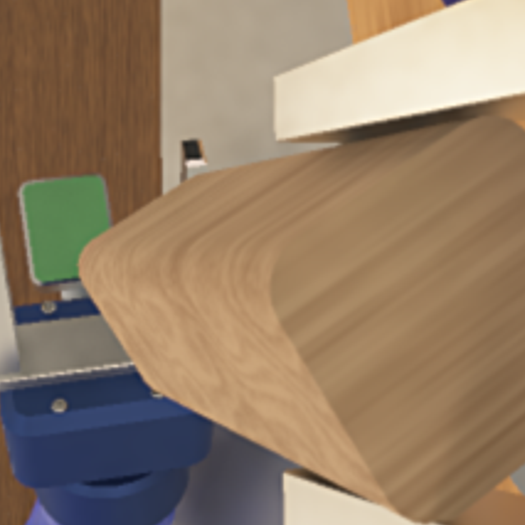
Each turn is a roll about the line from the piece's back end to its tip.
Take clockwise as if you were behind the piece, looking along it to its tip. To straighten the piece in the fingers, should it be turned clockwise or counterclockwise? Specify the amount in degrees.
clockwise, 31 degrees

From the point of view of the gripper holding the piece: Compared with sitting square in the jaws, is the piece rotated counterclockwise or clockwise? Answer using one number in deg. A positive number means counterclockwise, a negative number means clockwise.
31

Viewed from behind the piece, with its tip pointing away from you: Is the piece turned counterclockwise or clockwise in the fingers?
counterclockwise

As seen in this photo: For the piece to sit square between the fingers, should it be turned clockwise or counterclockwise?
clockwise
